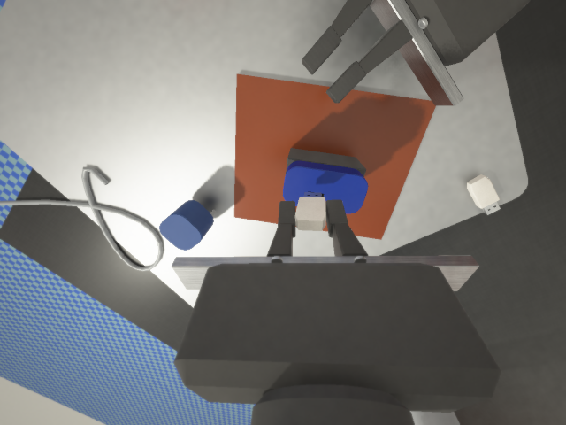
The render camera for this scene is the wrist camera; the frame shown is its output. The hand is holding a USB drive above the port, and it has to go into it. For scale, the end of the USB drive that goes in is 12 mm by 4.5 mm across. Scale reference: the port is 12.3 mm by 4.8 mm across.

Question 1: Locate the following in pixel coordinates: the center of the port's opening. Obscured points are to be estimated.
[315, 195]

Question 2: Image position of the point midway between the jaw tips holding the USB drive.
[310, 207]

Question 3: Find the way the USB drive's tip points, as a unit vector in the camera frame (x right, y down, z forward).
[0.16, -0.45, 0.88]

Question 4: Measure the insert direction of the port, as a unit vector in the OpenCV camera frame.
[0.09, -0.46, 0.88]

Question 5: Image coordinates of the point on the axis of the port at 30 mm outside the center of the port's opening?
[317, 213]

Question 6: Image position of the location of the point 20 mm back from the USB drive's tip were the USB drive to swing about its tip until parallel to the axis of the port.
[313, 207]

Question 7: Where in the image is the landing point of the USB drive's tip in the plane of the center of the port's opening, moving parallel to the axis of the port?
[312, 190]

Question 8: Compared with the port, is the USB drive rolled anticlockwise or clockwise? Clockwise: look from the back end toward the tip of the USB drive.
anticlockwise

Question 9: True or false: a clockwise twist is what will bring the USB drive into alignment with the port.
True

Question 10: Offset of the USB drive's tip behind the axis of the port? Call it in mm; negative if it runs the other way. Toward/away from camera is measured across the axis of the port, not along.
-4.6

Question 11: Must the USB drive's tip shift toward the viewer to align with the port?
no

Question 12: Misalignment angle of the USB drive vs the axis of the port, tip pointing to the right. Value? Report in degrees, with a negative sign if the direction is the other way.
4
